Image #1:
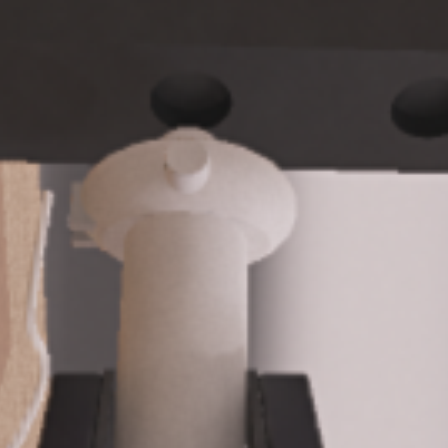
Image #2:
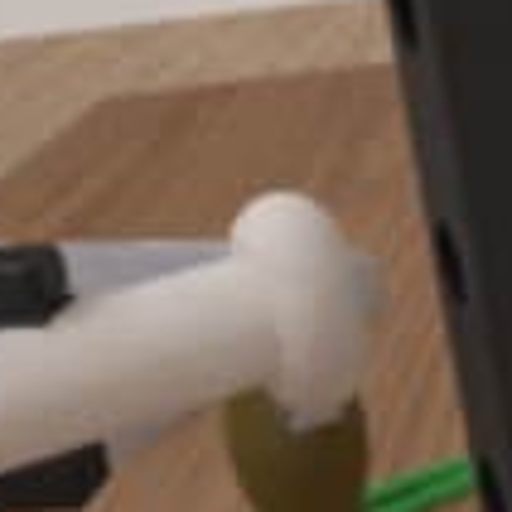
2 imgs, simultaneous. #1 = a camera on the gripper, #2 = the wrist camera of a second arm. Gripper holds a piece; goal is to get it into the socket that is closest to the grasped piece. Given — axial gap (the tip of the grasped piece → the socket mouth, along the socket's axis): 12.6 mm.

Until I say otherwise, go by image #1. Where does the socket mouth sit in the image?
[190, 102]
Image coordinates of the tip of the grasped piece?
[188, 145]
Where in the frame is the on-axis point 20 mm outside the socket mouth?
[187, 182]
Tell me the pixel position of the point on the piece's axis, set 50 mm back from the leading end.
[180, 412]
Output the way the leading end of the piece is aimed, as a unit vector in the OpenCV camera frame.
[0.03, -0.88, 0.48]
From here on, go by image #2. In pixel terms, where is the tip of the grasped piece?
[374, 280]
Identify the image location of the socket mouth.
[450, 264]
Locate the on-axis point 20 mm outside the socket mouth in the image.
[331, 295]
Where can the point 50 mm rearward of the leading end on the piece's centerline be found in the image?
[57, 381]
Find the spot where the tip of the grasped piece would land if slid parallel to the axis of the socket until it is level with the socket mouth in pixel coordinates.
[448, 261]
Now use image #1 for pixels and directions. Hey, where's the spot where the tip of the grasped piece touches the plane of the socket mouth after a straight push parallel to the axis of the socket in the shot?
[190, 96]
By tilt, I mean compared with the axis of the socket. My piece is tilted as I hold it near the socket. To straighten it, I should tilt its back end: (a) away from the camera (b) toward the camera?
b
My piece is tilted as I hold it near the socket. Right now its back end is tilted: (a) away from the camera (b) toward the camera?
a
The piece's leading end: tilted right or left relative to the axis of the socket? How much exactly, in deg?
Left, 0.8 deg
